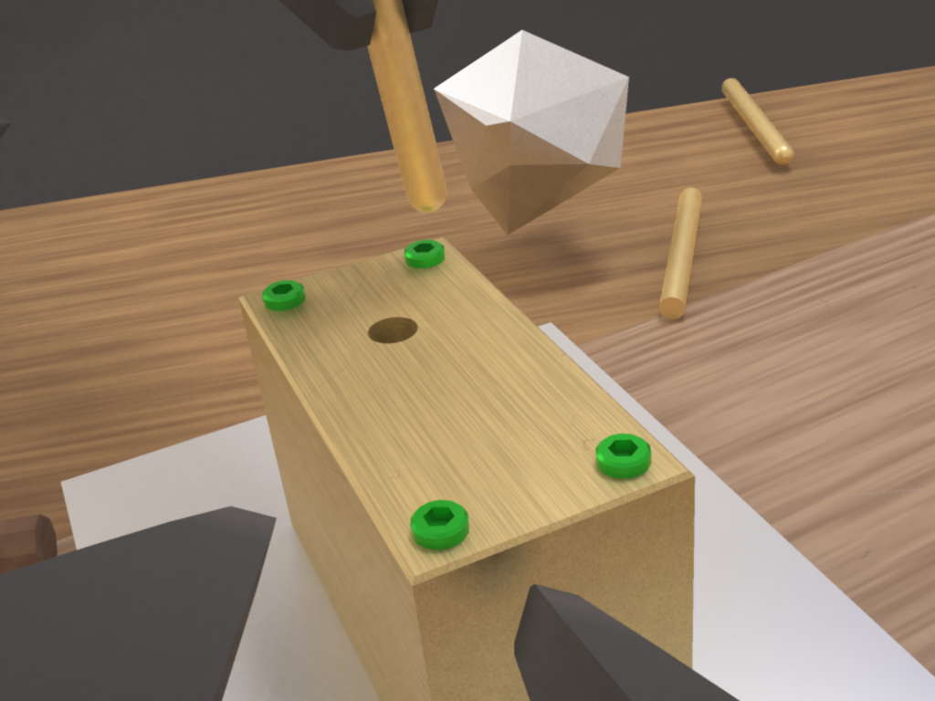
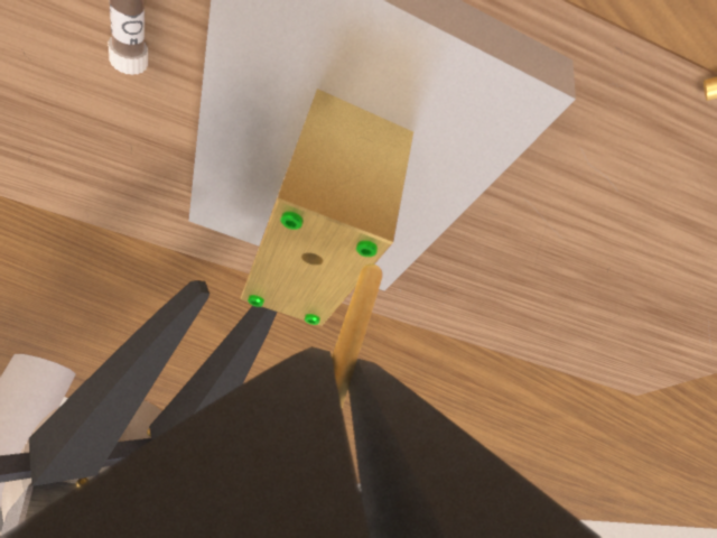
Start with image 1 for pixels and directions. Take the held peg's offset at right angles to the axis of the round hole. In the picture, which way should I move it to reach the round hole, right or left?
left
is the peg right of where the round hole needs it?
yes
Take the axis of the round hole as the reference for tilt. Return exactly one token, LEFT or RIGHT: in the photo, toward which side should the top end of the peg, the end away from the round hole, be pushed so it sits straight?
RIGHT
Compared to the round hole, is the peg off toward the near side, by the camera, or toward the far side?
Toward the far side, 21.8 mm.
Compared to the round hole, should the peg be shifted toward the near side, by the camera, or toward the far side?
Toward the near side, 21.8 mm.
